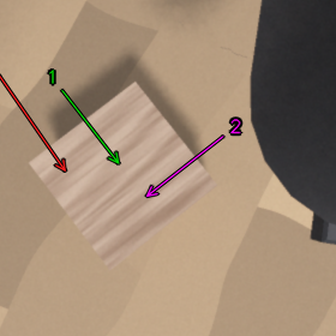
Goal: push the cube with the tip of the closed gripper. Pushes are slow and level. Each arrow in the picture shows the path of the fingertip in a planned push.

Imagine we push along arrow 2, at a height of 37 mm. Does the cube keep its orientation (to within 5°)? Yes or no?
No
